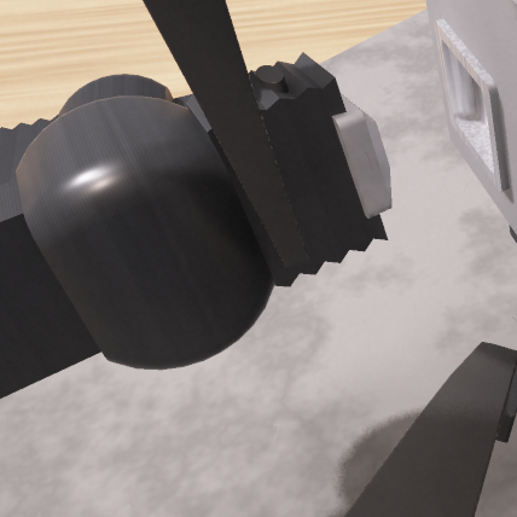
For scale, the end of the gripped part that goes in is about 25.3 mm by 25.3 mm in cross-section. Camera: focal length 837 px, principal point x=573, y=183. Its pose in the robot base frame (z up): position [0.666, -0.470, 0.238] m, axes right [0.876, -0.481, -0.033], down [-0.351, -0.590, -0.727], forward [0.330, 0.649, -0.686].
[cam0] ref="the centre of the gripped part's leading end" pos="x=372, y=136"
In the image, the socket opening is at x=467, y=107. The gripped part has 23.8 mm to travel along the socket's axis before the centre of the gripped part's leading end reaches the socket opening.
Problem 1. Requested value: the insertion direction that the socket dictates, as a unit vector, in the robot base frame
[1.00, 0.00, 0.00]
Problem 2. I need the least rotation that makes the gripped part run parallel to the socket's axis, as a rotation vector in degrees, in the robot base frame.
[0, -1, -7]
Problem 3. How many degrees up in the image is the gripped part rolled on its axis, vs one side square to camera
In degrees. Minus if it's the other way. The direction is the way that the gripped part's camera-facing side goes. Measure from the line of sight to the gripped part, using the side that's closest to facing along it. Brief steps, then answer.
Across its leading end, its midline runs from x=365, y=112 to x=380, y=160
Square to the camera, that would run from x=361, y=111 to x=384, y=162
So it's rolled about 27° down in the image
So: -27
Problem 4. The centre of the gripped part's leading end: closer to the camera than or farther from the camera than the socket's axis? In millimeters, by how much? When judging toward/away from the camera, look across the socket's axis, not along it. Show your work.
Leading end at x=372, y=136, socket at x=467, y=107
Gap along the axis ≈ 23.8 mm
Pushed straight in, it lands at x=468, y=103
Its miss has a component of 2.5 px closer to the camera
Scale that way ≈ 1.05 px/mm
Offset = 2.5 / 1.05 = 2.4 mm
So: closer, 2.4 mm
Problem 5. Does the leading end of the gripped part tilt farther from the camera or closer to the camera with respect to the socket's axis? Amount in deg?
farther, 6 deg
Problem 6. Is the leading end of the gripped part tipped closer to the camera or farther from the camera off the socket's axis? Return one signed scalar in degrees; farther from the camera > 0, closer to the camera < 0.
6
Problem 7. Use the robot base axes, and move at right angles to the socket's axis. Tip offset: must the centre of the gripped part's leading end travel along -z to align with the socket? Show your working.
Move down in the image ≈ 0.7 mm, along [0.00, -0.63, -0.78]
Move farther from the camera ≈ 2.4 mm, along [0.00, 0.78, -0.63]
z: 0.7 × -0.78 + 2.4 × -0.63 = -2.1 mm
So: yes
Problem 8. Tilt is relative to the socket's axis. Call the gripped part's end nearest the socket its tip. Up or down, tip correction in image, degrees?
Down 3°
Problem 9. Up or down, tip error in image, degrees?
Up 3°
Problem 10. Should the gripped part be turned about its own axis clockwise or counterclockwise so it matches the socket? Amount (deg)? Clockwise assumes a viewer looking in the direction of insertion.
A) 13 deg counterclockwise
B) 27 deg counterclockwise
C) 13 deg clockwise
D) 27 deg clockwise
C
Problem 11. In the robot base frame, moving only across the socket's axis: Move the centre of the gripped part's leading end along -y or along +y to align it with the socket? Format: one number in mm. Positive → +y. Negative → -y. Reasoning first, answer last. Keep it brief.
Move down in the image ≈ 0.7 mm, along [0.00, -0.63, -0.78]
Move farther from the camera ≈ 2.4 mm, along [0.00, 0.78, -0.63]
y: 0.7 × -0.63 + 2.4 × 0.78 = 1.4 mm
So: 1.4
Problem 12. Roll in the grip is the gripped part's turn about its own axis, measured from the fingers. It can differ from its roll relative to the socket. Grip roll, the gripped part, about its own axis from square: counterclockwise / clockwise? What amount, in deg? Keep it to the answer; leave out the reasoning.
counterclockwise, 27 deg
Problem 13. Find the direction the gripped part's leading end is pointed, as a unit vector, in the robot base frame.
[0.99, 0.12, -0.02]
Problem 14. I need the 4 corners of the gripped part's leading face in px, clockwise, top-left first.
x=354, y=104, x=376, y=121, x=390, y=170, x=369, y=150
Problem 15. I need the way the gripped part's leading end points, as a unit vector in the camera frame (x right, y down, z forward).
[0.82, -0.40, 0.42]
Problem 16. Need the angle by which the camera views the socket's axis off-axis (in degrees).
76 deg
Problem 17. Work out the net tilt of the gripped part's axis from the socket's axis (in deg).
7 deg
